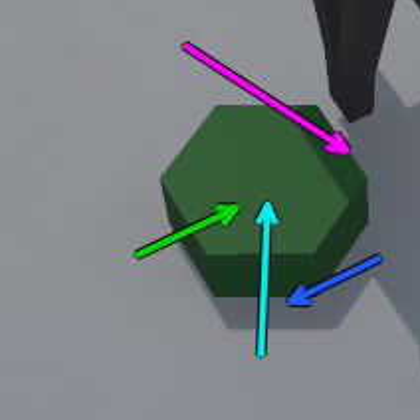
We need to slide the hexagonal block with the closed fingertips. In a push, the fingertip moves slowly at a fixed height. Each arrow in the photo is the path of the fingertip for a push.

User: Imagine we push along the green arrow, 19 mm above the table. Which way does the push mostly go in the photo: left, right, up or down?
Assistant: right

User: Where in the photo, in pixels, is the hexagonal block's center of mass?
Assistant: (266, 200)

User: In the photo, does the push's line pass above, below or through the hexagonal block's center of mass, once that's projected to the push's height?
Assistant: Through it

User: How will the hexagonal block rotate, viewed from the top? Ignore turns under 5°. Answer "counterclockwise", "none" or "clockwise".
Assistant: none
